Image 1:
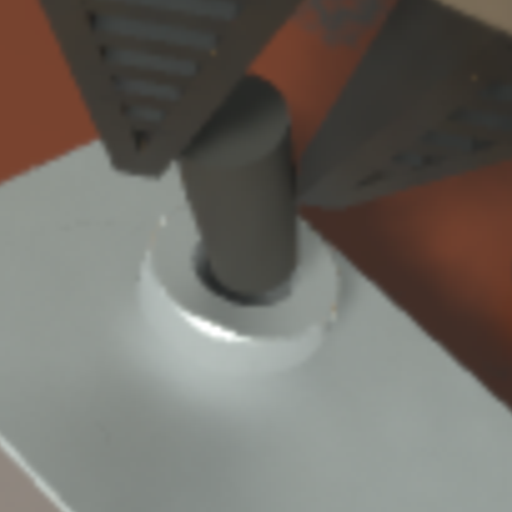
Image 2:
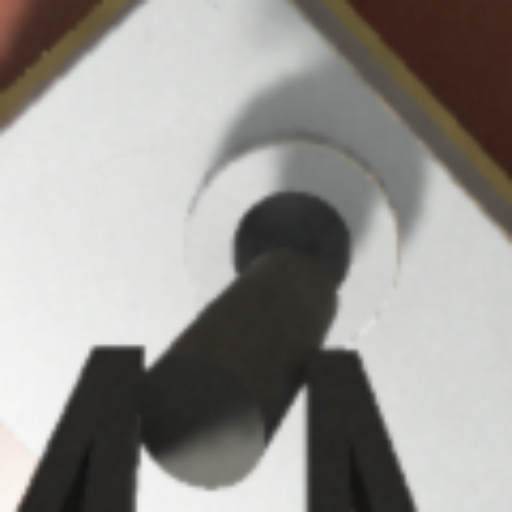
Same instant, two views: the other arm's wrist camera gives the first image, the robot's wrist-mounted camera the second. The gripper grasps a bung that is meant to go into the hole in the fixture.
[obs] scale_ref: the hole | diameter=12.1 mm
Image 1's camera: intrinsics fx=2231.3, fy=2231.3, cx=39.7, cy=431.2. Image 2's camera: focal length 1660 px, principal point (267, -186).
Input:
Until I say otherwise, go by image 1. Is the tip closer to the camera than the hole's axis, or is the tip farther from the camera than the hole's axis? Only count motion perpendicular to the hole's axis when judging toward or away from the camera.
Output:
Closer

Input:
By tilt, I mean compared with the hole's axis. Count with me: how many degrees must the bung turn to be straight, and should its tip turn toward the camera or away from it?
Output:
15 degrees, toward the camera.

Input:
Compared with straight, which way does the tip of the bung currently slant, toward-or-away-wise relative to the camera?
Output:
Away from the camera
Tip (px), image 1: (254, 257)
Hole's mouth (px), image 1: (245, 266)
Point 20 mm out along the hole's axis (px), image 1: (289, 134)
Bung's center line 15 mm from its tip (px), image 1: (238, 174)
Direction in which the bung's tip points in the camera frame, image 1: [0.19, 0.50, 0.85]
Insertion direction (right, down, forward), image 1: [-0.16, 0.63, 0.76]
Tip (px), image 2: (292, 294)
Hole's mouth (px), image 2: (292, 251)
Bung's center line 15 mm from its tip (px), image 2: (236, 369)
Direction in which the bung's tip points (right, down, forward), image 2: [0.34, -0.18, 0.92]
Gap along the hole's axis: 5 mm
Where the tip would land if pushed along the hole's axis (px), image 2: (291, 281)
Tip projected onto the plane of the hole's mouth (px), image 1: (245, 286)

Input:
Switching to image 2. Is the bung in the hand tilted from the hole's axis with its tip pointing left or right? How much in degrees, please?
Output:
20° right
